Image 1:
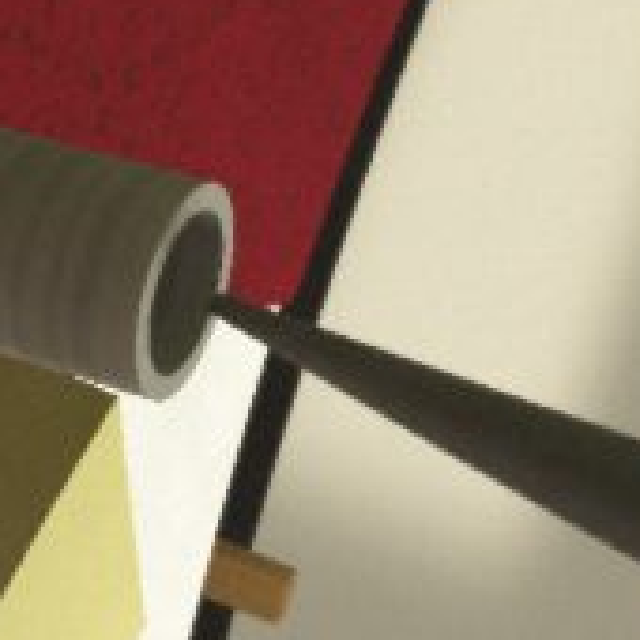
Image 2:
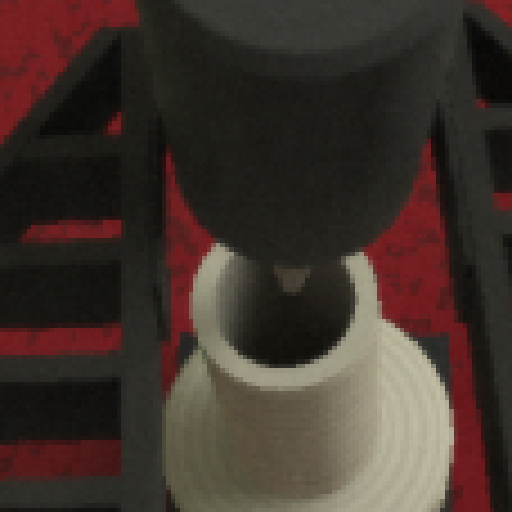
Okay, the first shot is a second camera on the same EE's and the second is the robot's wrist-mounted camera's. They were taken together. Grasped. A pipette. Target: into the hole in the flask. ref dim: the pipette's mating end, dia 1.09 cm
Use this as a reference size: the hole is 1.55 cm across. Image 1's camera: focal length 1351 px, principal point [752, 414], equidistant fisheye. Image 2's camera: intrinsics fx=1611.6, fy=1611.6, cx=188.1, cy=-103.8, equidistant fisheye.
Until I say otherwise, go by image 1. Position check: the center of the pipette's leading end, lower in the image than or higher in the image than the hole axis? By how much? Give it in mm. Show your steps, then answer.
Tip at [215, 302], hole at [187, 293]
Gap along the axis ≈ 2.4 mm
Pushed straight in, it lands at [192, 295]
Its miss has a component of 1.2 px toward the bottom of the picture
Scale that way ≈ 11.19 px/mm
Offset = 1.2 / 11.19 = 0.1 mm
=> Lower, 0.1 mm
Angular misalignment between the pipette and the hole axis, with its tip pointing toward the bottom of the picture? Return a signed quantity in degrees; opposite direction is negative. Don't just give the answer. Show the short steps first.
Tip at [215, 302]
30 mm back along its center line: [509, 439]
If it were straight, that would be at [530, 392]
The difference has a component of 50.6 px toward the bottom of the picture
At about 11.66 px/mm, that's 50.6 / 11.66 = 4.3 mm
Its rear end leans asin(4.3 / 30) = 8° that way, so its tip points toward the top of the picture
=> -8
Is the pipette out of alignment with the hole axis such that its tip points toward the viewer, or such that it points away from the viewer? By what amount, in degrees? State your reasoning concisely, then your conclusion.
If it were straight, the pipette would be seen about 70° from end-on
It's seen about 66° from end-on
Its rear end leans 70 - 66 = 4° toward the viewer, so its tip points away from the viewer
=> Away, 4°
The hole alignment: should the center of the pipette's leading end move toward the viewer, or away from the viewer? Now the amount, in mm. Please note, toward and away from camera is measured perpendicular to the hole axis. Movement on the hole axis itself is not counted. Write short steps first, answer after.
Image 1: tip at [215, 302], hole at [187, 293]
Image 2: tip at [292, 283], hole at [284, 300]
Let g be the gap along the axis, d the offset away from image 1's camera, and s the offset downward in image 1
s ≈ 0.1 mm
In image 1 it looks 2.8 mm out along the axis: 0.93 g + 0.36 d = 2.8
In image 2 it looks 1.1 mm across the axis (right is positive): 0.76 d + 0.65 s = 1.1
Solving: g = 2.5 mm, d = 1.4 mm
=> Toward, 1.4 mm
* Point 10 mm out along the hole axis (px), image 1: [287, 322]
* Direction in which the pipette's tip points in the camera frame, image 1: [-0.91, -0.40, 0.03]
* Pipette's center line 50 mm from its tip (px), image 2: [295, 149]
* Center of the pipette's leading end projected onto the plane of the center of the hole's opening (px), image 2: [293, 291]
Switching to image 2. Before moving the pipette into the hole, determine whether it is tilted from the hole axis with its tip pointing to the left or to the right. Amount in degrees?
Left, 2°
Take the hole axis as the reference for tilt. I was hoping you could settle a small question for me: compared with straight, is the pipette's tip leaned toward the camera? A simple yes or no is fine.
No
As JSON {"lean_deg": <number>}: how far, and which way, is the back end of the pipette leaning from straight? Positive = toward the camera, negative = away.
{"lean_deg": 9}
